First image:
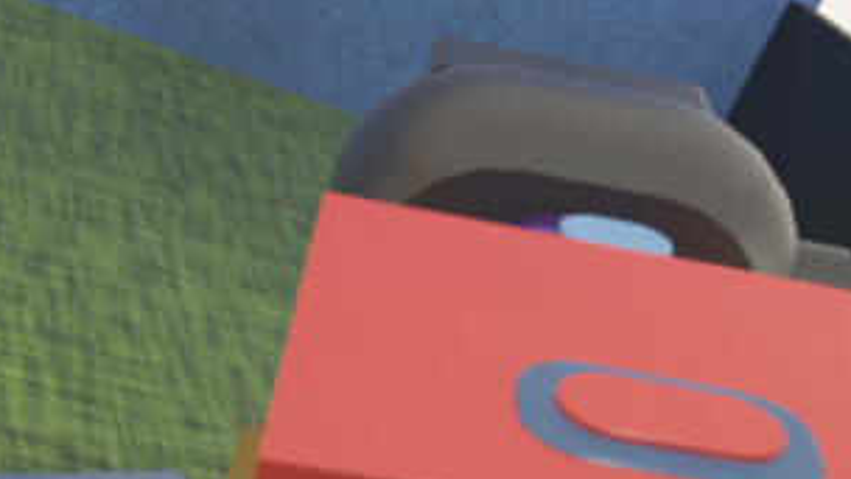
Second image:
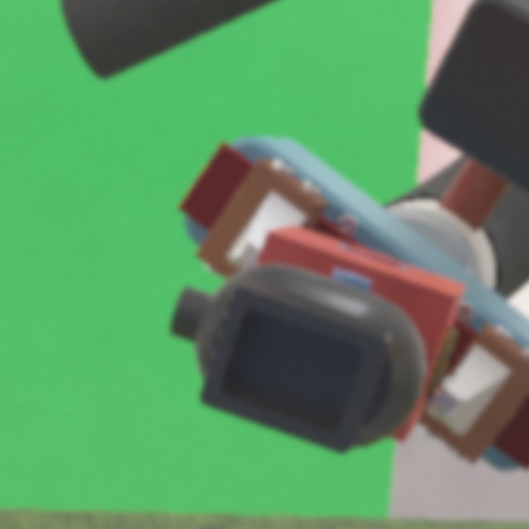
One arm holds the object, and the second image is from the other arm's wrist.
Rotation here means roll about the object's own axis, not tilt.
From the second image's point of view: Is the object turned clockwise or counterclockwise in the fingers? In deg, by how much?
18° counterclockwise
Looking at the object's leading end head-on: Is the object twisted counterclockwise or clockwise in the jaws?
Counterclockwise
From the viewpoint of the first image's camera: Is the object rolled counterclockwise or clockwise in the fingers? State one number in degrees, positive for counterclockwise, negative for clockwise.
-18
